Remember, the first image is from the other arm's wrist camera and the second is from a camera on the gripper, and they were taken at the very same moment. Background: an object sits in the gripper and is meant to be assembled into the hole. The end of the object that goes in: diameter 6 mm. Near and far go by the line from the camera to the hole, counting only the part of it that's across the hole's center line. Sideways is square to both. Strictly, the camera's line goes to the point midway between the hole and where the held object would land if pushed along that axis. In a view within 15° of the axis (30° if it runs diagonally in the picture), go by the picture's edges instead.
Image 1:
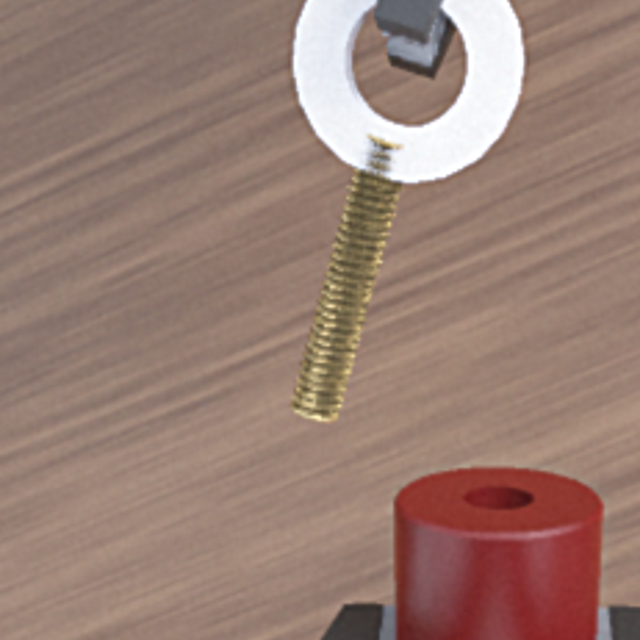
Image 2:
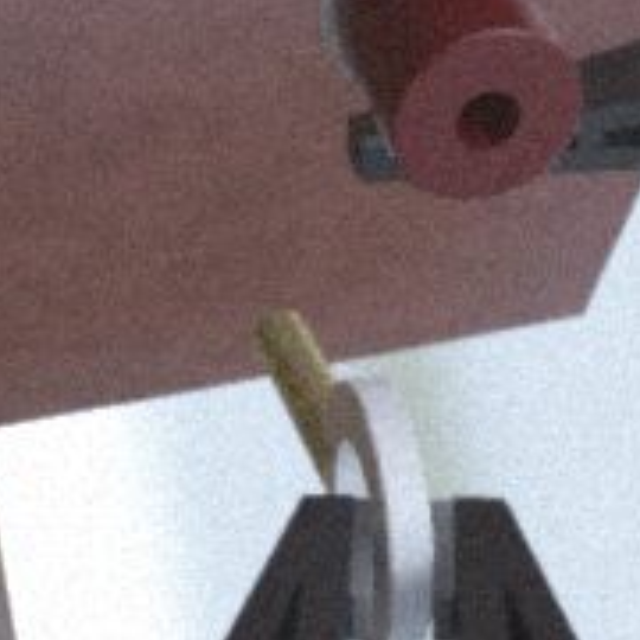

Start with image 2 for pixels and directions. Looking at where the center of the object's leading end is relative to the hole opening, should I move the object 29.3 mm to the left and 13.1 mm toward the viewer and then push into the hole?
No. That move goes the wrong way. Swing the object's tail end 6° to the left and 15° away from the viewer, pivoting on its leading end. Move the object 29.3 mm to the right and 13.1 mm toward the viewer. Then slide it straight in.
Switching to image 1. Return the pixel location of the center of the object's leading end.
(313,413)
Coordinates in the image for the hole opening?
(498,497)
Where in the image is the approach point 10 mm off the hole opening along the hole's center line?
(500,399)
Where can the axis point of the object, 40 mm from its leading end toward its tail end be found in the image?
(408,64)
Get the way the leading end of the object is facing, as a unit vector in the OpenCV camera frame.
[-0.30, 0.89, 0.34]
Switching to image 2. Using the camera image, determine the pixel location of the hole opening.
(488,121)
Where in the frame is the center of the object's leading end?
(279,334)
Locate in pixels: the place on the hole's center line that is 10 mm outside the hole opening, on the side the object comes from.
(520,175)
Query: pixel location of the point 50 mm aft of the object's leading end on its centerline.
(405,572)
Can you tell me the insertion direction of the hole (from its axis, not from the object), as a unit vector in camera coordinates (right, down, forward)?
[-0.24, -0.64, 0.73]
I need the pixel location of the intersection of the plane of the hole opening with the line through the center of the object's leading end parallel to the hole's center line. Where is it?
(276,325)
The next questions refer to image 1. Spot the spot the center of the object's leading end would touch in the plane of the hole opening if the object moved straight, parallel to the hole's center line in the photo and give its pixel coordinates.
(313,427)
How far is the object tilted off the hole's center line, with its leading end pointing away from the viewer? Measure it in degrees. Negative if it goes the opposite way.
2
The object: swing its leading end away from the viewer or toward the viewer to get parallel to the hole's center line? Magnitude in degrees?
toward, 2°
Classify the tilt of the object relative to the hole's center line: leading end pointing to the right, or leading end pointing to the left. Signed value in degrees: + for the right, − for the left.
-16
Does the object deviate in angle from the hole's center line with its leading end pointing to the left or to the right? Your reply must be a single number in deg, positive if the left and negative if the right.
16
